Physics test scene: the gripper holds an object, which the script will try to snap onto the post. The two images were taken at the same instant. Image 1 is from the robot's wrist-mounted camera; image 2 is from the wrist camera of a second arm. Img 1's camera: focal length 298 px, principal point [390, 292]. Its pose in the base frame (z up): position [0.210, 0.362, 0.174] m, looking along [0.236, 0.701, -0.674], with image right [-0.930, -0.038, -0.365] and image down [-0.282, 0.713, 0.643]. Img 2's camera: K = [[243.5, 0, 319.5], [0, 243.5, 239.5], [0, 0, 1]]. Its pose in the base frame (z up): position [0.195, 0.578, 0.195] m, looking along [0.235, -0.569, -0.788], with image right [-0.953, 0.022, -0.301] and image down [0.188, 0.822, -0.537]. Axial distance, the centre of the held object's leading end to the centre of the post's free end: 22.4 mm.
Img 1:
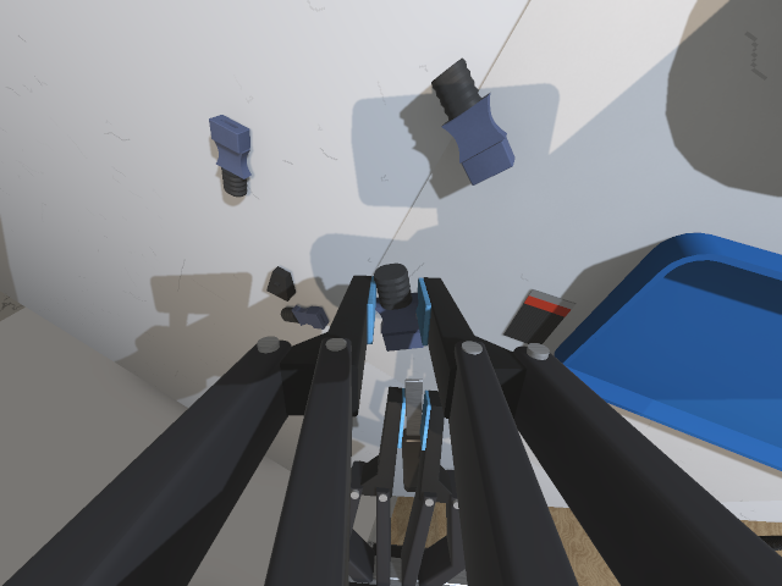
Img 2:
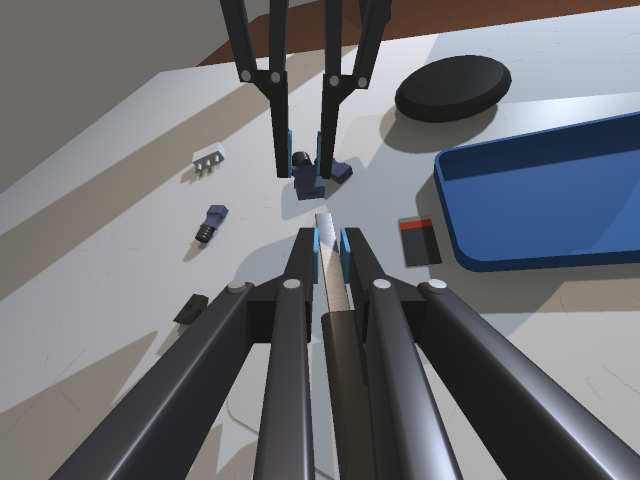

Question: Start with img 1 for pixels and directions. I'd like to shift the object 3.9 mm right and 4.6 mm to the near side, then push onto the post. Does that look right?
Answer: No. Tilt the object's tail end 7° right, pivoting on its leading end. Then make that move, and guide it straight on.
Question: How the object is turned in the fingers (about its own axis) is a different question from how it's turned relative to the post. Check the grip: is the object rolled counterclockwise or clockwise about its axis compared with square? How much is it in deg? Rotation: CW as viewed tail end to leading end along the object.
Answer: 0°
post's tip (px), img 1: [413, 380]
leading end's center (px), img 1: [404, 341]
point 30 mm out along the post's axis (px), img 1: [413, 338]
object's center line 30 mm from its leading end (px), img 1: [394, 290]
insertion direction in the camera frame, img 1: [0.05, 0.77, 0.64]
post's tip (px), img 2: [322, 213]
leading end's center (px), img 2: [311, 193]
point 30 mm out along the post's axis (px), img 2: [316, 179]
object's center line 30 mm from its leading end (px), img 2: [302, 165]
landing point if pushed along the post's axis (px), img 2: [315, 220]
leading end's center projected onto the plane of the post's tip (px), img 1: [405, 371]
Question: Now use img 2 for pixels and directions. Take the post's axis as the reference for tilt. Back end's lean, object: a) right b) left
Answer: b
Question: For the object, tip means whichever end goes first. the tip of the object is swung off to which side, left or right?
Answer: right
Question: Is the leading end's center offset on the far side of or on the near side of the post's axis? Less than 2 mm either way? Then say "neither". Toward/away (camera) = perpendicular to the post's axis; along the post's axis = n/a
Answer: far side
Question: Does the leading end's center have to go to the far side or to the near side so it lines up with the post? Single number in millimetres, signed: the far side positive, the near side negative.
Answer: -4.0
